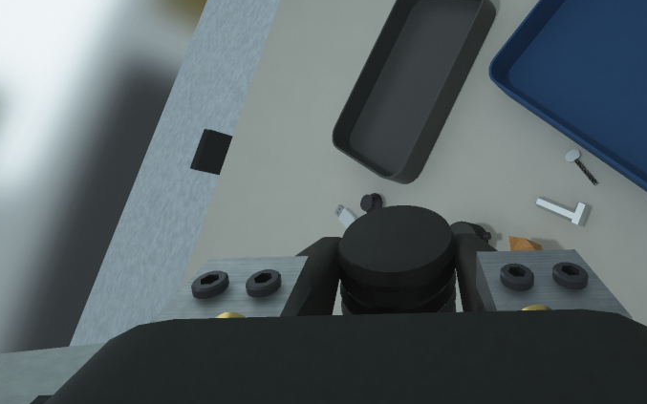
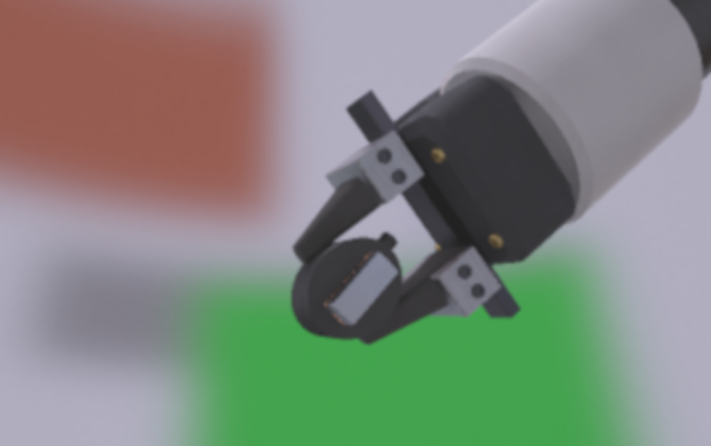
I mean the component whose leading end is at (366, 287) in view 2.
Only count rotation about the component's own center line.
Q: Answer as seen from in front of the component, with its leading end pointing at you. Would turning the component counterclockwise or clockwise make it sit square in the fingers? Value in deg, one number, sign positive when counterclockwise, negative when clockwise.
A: -9.0
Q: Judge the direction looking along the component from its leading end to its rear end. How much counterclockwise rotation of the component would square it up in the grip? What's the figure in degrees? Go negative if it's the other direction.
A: -9.0
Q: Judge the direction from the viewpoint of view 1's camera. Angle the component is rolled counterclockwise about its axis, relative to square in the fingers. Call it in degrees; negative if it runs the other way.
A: -9.0
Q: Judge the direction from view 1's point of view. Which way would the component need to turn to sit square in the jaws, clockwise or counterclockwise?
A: counterclockwise
